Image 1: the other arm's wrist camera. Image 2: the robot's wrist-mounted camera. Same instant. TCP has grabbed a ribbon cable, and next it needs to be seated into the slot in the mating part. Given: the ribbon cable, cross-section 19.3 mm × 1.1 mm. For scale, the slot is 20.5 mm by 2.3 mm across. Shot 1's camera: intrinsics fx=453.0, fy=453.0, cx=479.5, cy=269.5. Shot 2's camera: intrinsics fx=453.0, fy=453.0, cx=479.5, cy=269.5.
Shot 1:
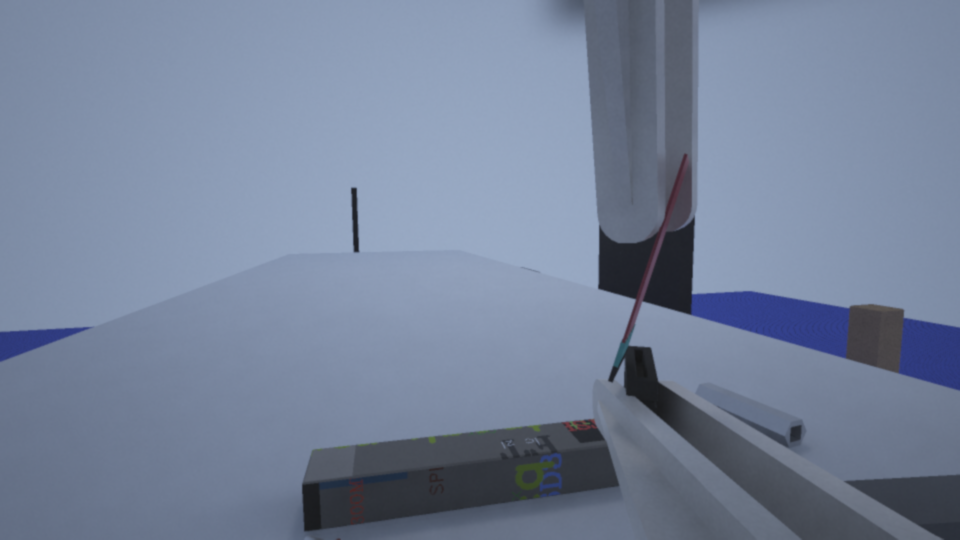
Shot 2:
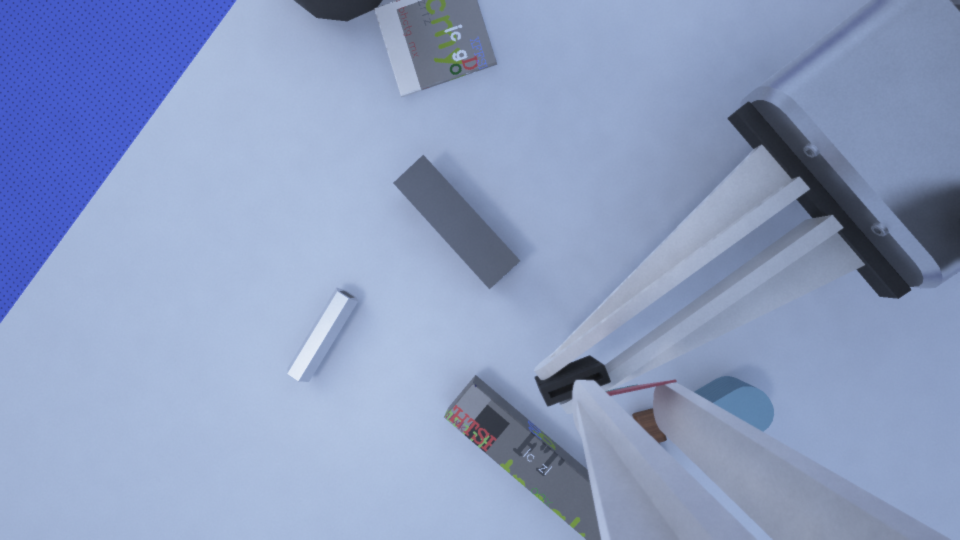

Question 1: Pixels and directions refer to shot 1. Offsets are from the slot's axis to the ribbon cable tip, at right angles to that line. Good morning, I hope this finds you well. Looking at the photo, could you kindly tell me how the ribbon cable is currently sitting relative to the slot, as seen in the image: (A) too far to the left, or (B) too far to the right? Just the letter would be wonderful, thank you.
A

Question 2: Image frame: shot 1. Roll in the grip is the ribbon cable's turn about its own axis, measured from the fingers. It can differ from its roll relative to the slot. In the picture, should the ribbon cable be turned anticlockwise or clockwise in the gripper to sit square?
clockwise

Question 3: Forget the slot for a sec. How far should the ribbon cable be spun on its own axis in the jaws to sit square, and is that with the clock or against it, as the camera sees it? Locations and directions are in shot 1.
13 degrees with the clock

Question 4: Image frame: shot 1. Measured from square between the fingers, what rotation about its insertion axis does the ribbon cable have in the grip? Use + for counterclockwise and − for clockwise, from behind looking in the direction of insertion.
13°

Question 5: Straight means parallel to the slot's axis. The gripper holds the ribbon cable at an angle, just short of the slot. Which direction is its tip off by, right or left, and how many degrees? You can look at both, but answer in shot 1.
Left, 15 degrees

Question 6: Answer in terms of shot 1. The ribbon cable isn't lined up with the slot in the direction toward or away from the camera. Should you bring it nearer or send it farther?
Farther

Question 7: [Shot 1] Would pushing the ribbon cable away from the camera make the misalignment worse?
No

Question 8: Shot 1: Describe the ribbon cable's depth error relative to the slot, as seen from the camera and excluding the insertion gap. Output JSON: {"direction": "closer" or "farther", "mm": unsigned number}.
{"direction": "closer", "mm": 9.5}

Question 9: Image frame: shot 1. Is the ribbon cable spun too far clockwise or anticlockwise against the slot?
clockwise
